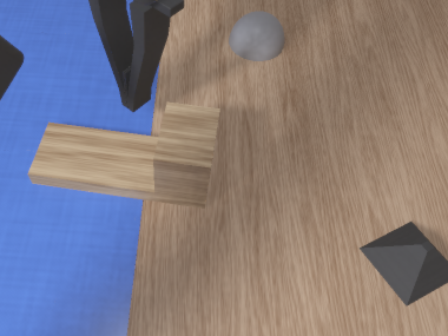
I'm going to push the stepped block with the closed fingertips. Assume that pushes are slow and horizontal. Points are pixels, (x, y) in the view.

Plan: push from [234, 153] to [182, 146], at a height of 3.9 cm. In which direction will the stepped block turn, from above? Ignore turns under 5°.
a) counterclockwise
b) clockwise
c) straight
c
